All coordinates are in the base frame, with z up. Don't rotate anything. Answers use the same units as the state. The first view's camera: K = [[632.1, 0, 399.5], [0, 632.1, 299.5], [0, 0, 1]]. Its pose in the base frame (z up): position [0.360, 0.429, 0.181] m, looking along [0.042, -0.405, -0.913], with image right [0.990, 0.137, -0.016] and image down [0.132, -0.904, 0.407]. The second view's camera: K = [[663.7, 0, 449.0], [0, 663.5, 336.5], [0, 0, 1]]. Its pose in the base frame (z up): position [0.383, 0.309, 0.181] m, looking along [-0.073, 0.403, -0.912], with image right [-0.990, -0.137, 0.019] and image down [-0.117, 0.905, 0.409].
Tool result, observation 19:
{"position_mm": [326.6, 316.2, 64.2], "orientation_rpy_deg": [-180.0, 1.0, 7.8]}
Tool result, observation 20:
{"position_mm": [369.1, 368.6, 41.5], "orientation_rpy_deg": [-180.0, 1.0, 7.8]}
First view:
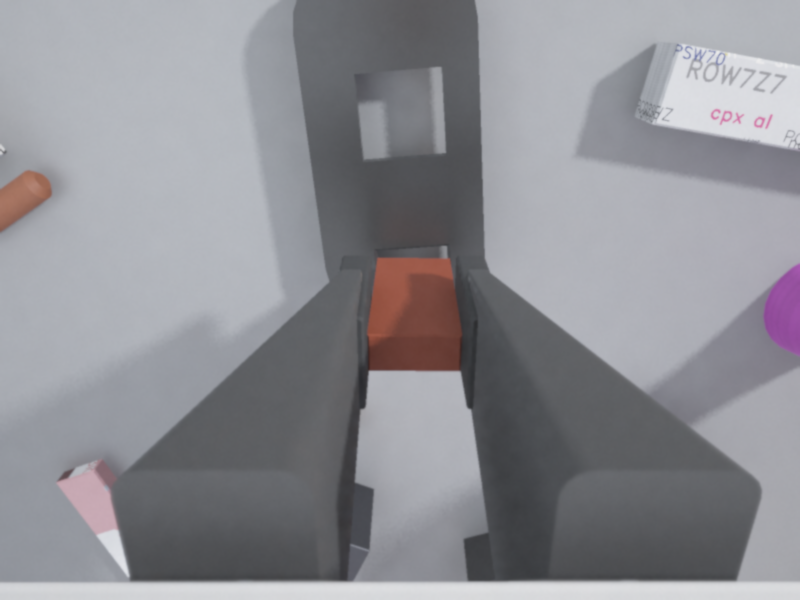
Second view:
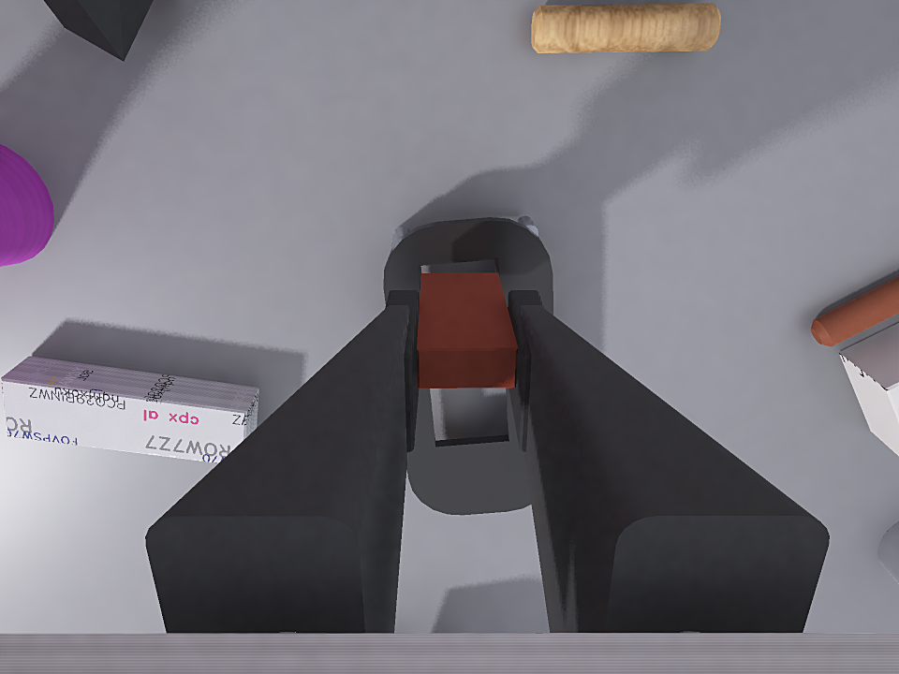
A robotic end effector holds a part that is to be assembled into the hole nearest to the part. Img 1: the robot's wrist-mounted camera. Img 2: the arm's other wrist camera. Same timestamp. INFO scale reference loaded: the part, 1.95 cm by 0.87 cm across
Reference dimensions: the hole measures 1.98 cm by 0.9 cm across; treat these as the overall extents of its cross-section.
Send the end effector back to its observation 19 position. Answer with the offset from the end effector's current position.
[-42.5, -52.4, 22.7]
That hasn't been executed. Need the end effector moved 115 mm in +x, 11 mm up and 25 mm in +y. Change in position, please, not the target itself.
[115.0, 25.0, 11.0]
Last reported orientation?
[-180.0, 1.0, 7.8]
